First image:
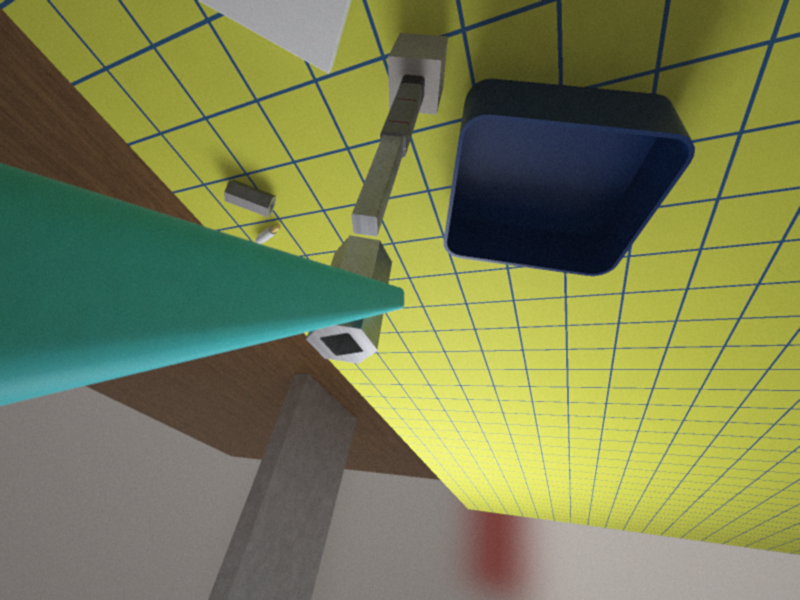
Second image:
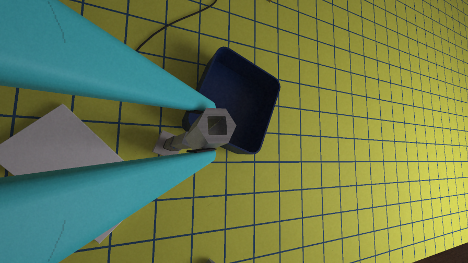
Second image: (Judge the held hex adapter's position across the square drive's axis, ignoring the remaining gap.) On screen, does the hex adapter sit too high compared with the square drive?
Yes

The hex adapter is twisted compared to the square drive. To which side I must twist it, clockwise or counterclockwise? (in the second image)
Clockwise

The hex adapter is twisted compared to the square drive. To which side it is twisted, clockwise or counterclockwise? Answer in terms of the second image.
Counterclockwise

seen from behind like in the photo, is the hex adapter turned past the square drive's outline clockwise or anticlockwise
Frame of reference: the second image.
anticlockwise

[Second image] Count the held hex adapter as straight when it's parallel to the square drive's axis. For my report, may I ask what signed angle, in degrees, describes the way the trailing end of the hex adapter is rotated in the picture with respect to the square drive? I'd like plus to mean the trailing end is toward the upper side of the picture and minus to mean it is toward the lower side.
+5.7°

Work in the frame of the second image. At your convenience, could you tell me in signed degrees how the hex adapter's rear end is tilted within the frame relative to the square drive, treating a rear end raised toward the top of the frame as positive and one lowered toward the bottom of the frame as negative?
+5.7°

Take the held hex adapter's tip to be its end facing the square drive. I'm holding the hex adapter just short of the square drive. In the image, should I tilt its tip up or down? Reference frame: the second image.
Up

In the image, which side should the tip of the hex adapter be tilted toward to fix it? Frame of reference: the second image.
Left

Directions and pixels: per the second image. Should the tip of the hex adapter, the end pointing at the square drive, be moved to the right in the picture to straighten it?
No

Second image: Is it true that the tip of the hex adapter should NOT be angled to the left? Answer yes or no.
no

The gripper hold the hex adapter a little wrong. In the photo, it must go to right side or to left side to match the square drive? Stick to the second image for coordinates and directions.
Left side
